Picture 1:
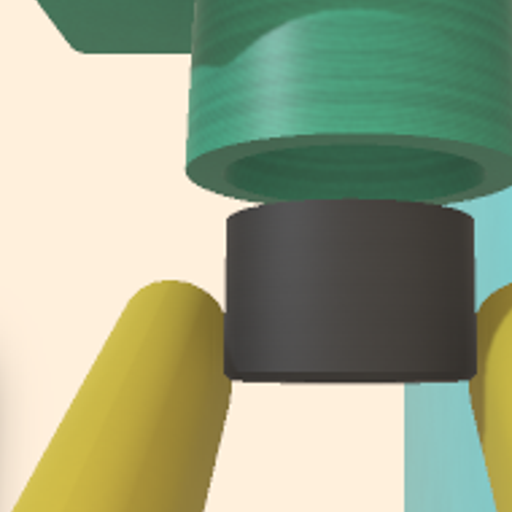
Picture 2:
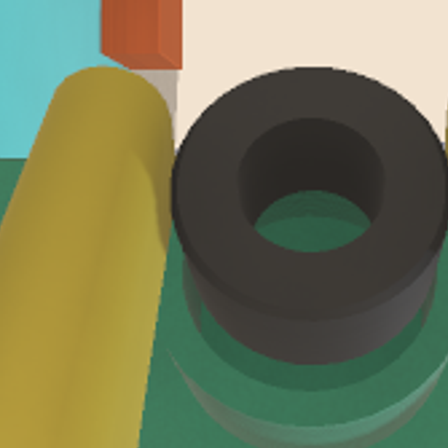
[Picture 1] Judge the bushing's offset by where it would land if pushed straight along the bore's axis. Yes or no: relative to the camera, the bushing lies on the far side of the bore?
Yes
